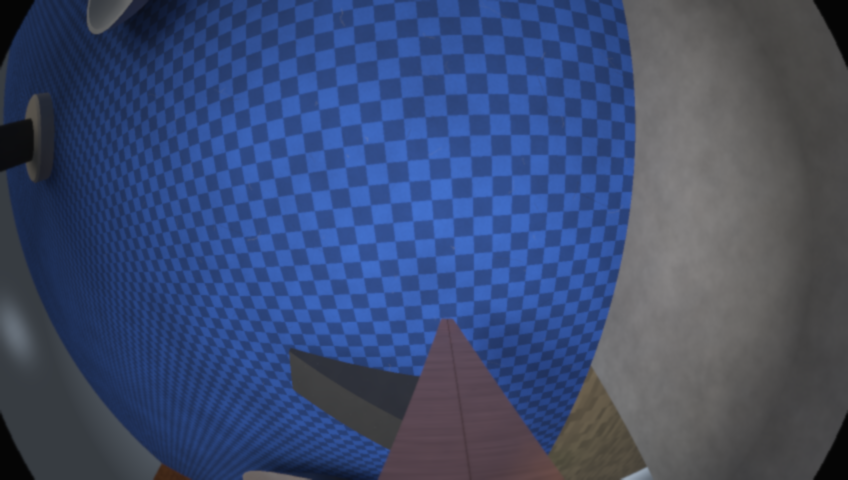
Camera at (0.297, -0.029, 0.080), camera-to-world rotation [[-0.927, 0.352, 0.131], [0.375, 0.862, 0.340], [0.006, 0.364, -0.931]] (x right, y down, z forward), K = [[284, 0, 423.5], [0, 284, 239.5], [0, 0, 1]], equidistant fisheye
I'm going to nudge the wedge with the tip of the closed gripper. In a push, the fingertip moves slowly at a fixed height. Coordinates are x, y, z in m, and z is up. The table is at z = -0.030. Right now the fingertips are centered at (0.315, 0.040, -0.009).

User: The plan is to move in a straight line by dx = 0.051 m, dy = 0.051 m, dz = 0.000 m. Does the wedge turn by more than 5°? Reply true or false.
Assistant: true

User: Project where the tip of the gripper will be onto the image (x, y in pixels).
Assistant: (387, 416)

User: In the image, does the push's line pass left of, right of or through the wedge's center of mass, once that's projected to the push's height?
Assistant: Right of it

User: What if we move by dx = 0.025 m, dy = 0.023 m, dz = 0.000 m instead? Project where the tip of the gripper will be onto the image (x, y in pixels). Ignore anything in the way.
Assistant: (412, 375)
